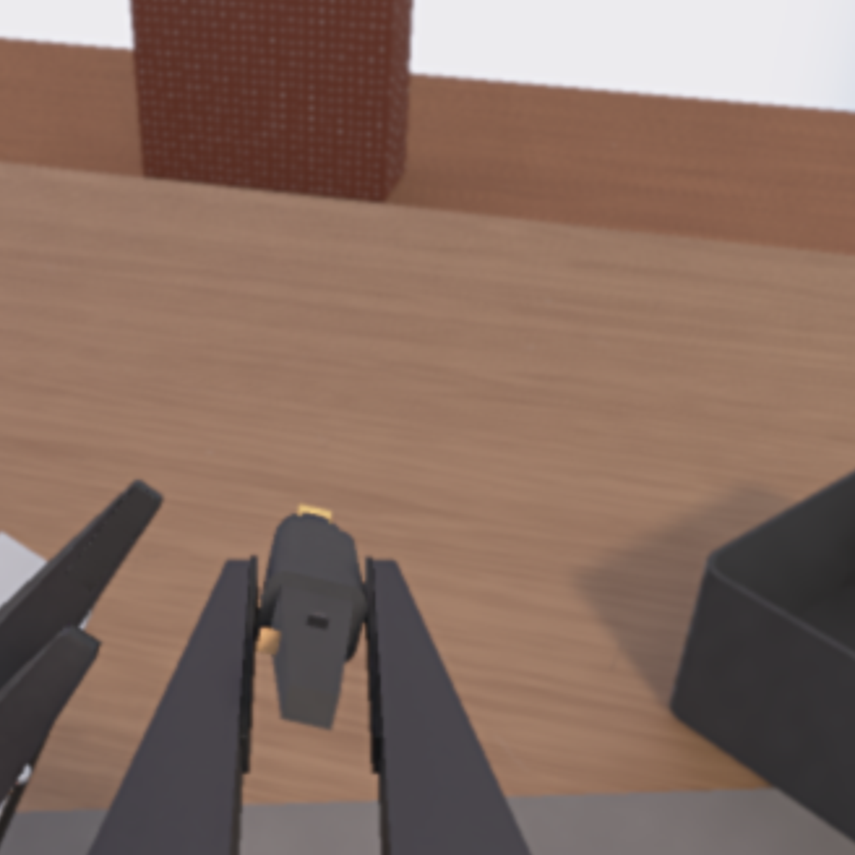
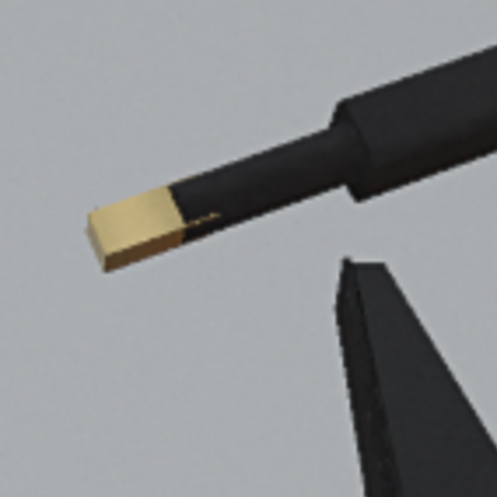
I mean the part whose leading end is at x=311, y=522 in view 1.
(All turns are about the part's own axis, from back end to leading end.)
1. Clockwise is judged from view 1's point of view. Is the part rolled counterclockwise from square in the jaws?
No
